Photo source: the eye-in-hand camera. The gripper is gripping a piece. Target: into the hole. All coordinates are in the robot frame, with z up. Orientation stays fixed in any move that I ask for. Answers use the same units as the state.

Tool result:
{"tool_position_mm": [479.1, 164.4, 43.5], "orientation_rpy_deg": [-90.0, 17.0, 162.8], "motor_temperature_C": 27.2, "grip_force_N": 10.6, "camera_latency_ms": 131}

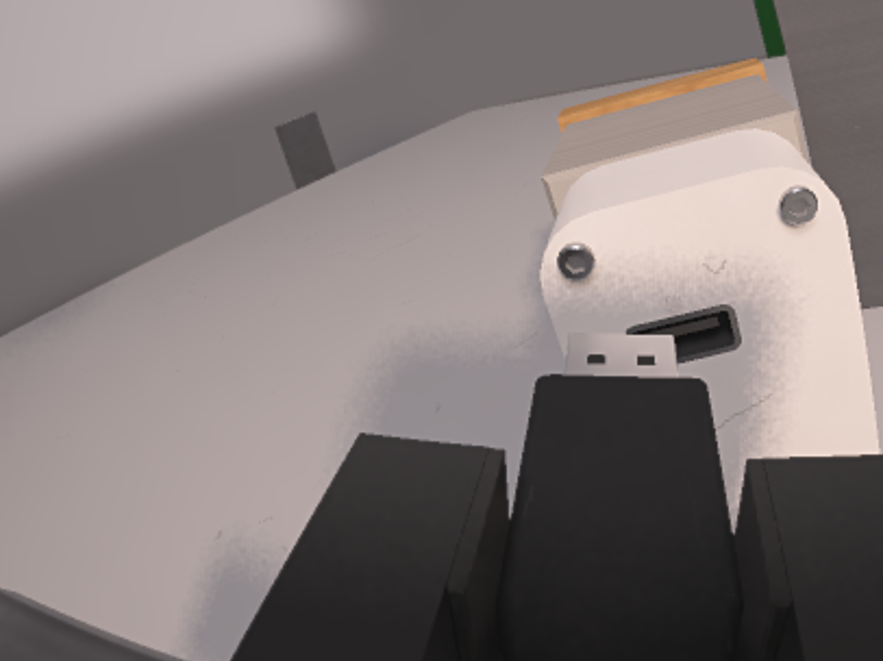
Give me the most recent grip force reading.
10.6 N
